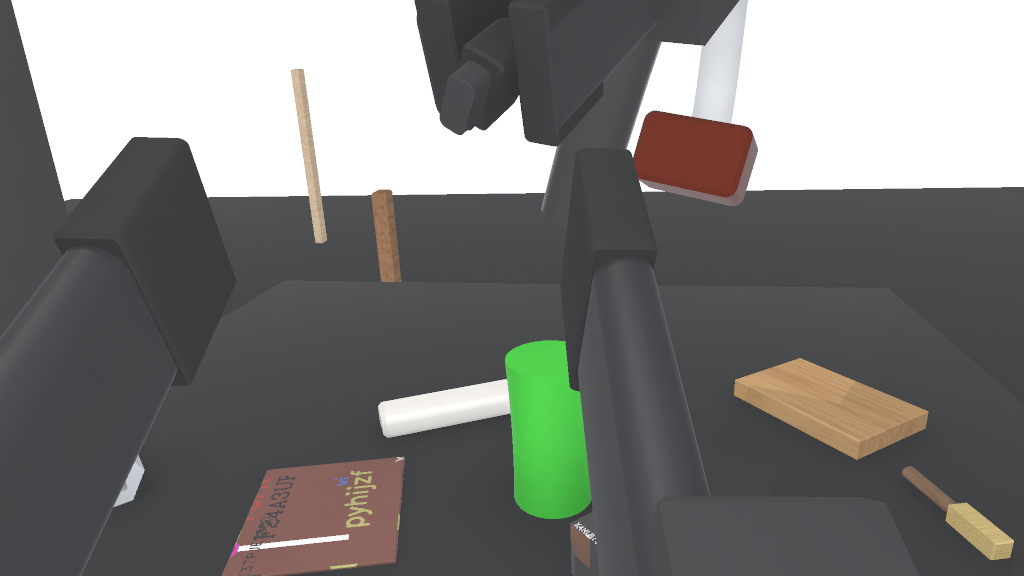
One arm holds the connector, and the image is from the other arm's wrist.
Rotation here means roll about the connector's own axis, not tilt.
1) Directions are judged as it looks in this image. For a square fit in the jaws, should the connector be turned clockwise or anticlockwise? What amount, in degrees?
Anticlockwise, 26°
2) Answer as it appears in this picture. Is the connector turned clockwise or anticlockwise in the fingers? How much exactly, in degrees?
Clockwise, 26°
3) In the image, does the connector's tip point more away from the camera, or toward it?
Toward
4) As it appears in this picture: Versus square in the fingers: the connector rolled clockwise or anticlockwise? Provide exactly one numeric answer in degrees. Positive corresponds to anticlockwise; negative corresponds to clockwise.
-26
